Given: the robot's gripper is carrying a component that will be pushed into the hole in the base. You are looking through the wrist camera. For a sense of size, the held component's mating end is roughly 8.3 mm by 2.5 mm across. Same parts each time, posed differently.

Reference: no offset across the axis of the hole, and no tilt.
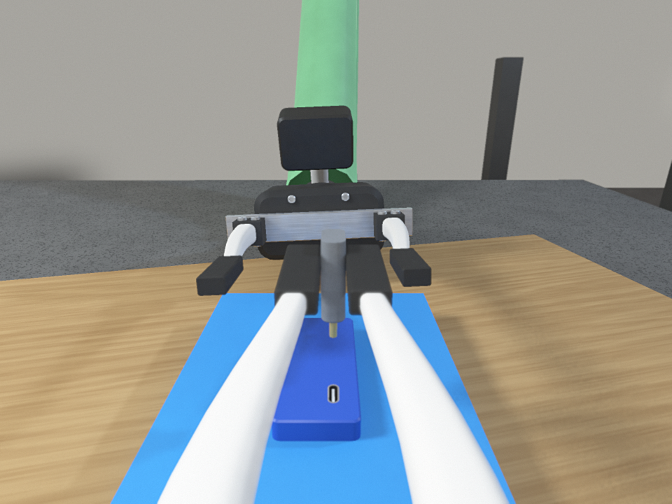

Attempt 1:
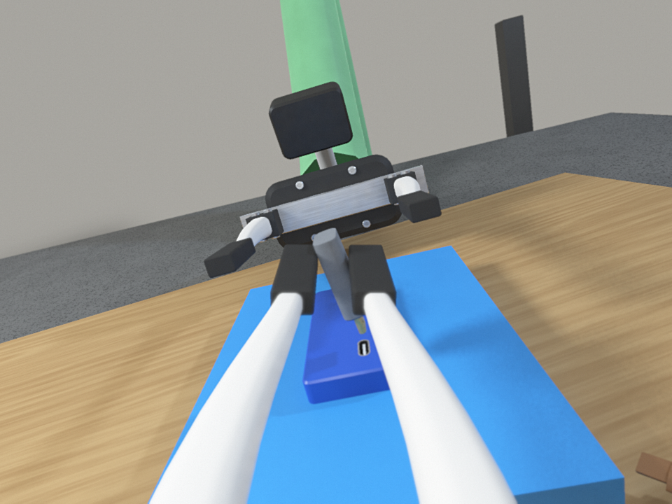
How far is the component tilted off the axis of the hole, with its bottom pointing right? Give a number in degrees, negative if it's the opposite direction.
8

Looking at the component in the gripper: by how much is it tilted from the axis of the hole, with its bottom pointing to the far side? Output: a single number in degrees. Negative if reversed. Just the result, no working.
-1
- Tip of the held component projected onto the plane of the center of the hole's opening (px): (367, 347)

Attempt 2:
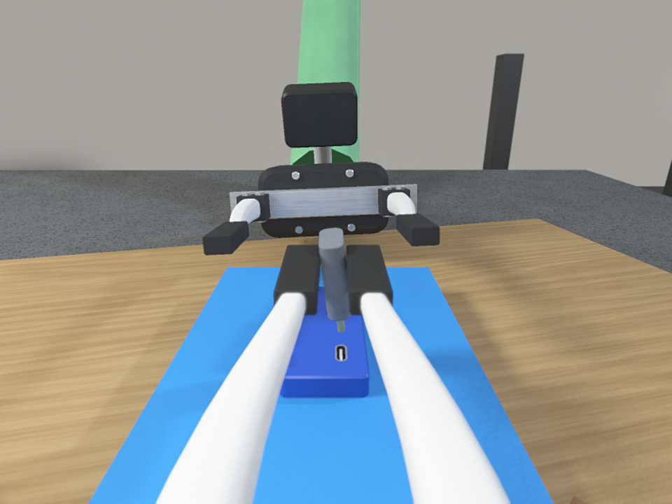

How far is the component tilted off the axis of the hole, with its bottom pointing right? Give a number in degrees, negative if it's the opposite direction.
6

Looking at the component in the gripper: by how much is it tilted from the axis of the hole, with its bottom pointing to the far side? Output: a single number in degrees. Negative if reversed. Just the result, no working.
9
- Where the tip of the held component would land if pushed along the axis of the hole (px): (341, 352)
